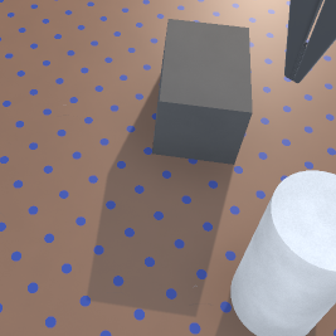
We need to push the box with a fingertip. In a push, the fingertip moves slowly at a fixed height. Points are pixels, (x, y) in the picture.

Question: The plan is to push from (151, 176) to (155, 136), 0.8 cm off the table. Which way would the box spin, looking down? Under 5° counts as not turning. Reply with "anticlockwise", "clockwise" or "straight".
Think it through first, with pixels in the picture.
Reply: In the picture, it goes mostly up.
The center of mass is at (200, 90). Projected to the push's height, it's at (196, 109).
The push's line passes left of the center of mass.
Pushing up, left of the center of mass, turns it clockwise.
Answer: clockwise
